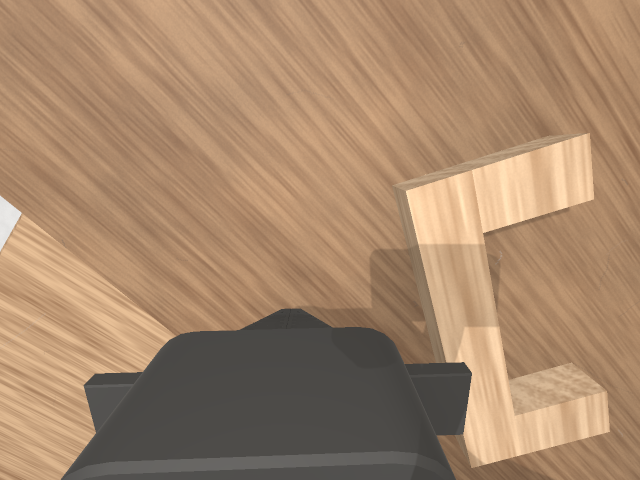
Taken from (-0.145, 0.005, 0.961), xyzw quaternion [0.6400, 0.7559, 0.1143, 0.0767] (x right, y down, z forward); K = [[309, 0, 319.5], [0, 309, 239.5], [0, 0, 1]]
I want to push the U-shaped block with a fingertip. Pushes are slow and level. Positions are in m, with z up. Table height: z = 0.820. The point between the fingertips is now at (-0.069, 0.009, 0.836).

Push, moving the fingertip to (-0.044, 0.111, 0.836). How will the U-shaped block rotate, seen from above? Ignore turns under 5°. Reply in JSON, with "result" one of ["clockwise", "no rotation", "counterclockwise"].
{"result": "counterclockwise"}

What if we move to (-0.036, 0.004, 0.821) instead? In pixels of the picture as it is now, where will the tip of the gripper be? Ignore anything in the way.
(276, 363)

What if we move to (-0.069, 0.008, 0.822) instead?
(292, 310)

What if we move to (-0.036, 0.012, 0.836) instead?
(289, 384)
